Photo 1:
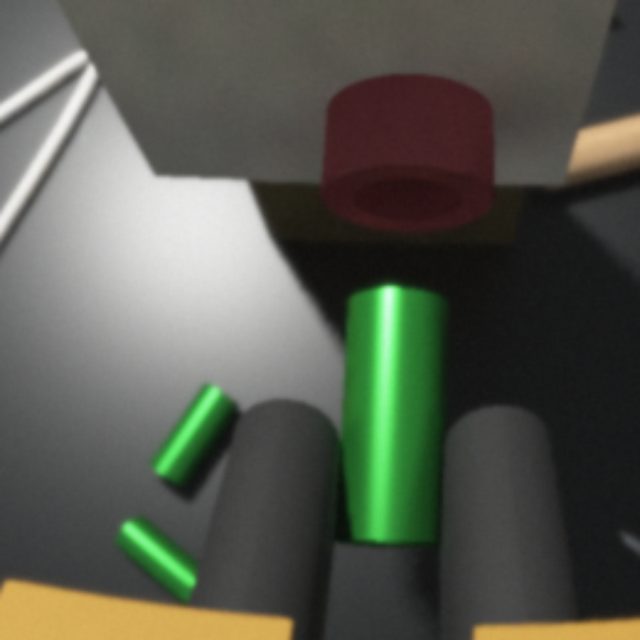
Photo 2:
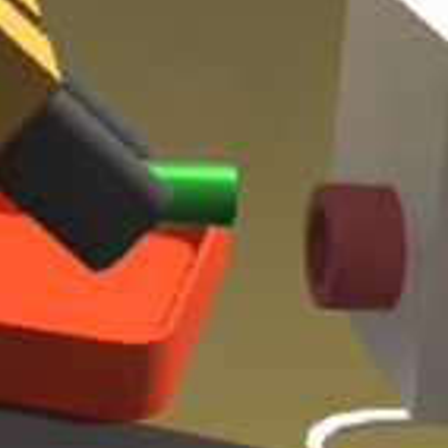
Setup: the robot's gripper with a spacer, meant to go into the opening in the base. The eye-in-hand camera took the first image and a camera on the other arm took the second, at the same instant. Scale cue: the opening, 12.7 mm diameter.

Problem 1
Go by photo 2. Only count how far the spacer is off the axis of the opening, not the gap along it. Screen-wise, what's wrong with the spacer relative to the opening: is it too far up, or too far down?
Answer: It's too far up on the screen.

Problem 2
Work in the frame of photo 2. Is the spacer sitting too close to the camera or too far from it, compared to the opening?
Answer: Too close

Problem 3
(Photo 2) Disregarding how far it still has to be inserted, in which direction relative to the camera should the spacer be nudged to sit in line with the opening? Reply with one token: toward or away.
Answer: away

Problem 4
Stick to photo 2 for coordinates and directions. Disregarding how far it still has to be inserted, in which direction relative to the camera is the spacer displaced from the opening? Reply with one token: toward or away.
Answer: toward
